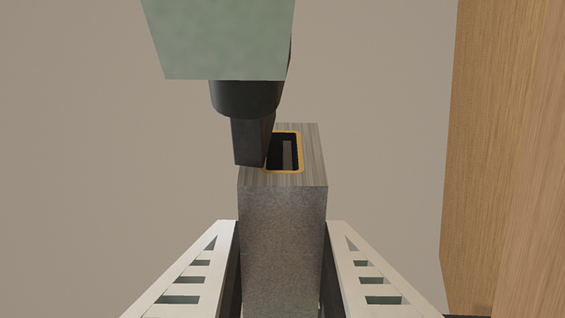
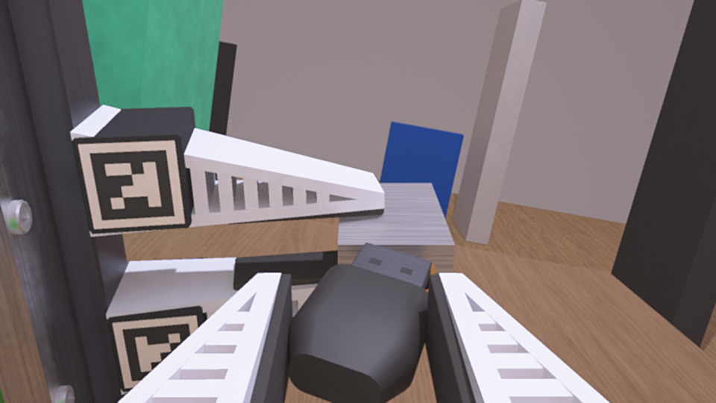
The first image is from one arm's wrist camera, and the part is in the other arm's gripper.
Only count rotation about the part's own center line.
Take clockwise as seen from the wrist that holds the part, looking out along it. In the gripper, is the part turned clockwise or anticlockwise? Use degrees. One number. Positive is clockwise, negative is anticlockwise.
+9
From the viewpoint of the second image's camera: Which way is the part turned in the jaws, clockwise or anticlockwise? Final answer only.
clockwise
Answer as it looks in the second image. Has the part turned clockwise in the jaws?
yes
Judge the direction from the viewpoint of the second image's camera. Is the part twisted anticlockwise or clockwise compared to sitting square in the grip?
clockwise
